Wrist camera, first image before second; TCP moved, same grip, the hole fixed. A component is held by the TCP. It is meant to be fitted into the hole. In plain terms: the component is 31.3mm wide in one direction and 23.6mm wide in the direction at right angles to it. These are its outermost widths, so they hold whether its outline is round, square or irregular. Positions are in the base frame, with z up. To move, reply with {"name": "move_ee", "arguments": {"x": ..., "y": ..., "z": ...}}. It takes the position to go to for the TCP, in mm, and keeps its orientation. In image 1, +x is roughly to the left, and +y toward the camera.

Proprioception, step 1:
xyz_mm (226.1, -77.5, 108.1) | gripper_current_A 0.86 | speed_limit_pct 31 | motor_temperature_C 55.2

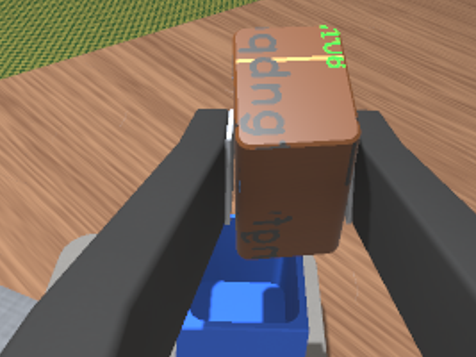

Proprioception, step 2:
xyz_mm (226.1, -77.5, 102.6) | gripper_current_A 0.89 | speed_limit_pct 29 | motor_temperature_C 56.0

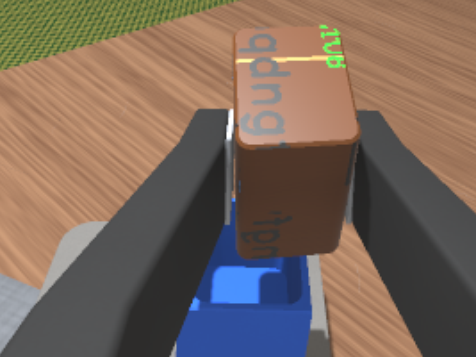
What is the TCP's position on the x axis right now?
226.1 mm

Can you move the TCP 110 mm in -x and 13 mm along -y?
{"name": "move_ee", "arguments": {"x": 116.1, "y": -90.5, "z": 102.6}}

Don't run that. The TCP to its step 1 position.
{"name": "move_ee", "arguments": {"x": 226.1, "y": -77.5, "z": 108.1}}
